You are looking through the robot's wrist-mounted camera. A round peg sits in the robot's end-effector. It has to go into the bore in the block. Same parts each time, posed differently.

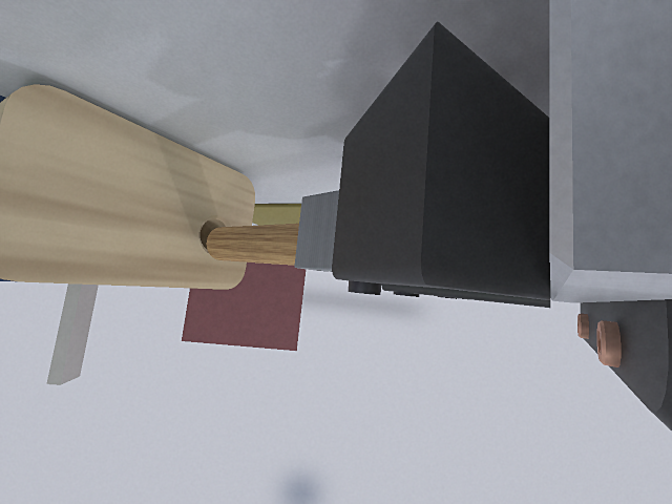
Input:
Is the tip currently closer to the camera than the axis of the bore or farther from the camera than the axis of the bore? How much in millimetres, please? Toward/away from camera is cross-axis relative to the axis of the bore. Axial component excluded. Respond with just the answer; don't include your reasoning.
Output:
Closer, 2 mm

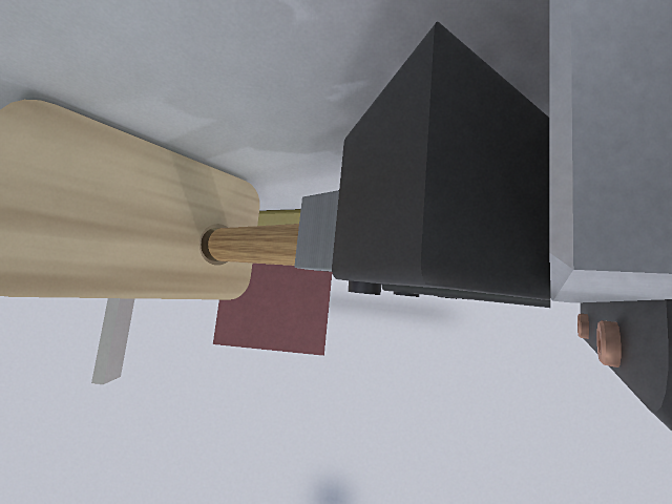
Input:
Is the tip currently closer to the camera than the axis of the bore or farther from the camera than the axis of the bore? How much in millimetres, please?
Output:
0 mm

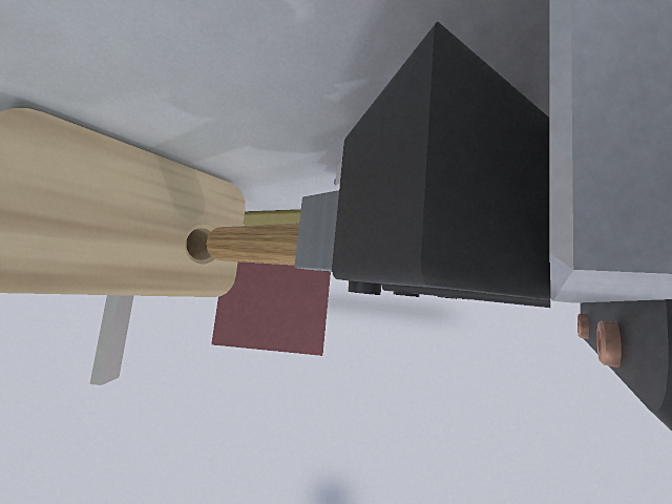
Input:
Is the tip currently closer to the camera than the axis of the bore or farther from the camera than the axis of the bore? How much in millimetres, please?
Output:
0 mm

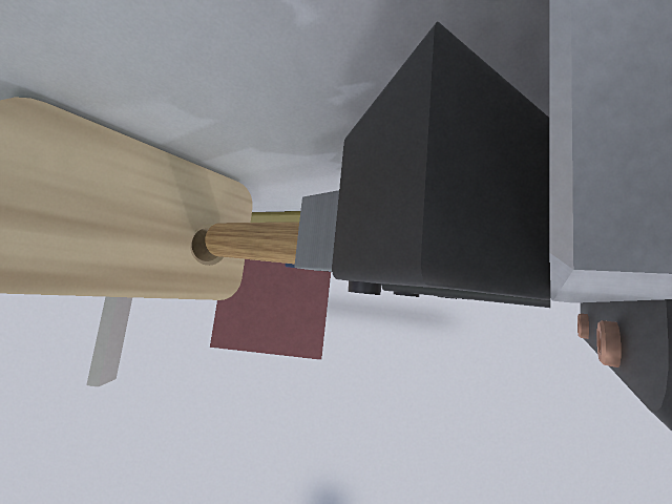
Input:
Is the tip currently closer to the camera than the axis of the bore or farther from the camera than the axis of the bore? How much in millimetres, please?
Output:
Farther, 1 mm

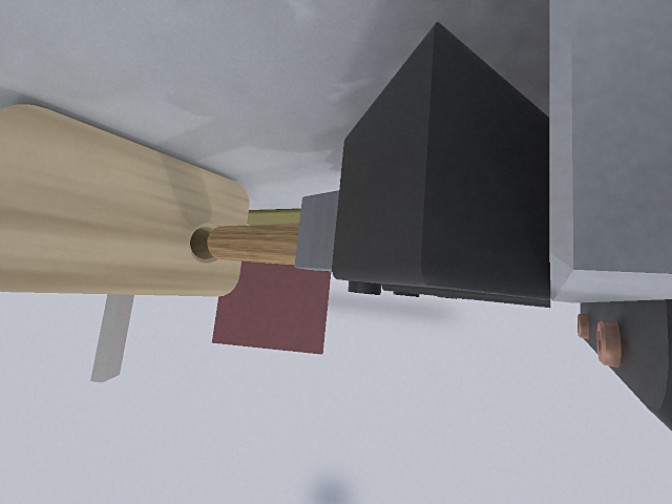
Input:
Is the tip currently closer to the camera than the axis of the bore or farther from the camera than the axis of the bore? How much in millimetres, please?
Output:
0 mm
